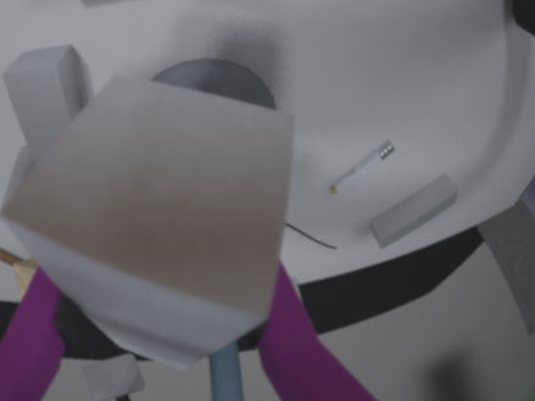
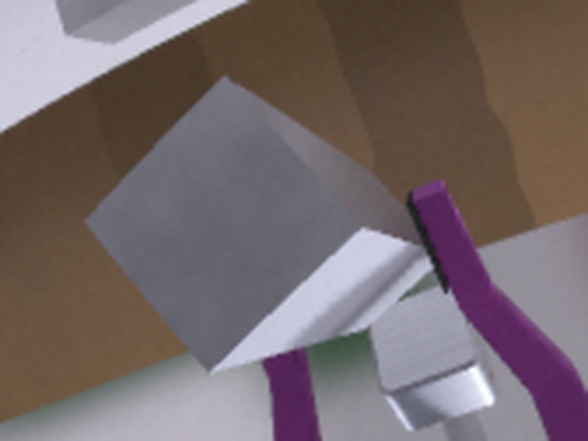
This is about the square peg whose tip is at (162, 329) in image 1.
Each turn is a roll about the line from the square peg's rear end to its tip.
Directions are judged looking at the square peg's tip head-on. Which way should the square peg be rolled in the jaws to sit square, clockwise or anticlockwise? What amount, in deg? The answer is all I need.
21° clockwise
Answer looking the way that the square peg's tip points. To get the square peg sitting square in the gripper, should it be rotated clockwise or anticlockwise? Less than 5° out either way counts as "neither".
anticlockwise
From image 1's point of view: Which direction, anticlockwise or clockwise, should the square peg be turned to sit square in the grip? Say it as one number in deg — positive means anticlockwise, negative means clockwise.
21
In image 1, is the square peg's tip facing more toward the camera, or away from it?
away
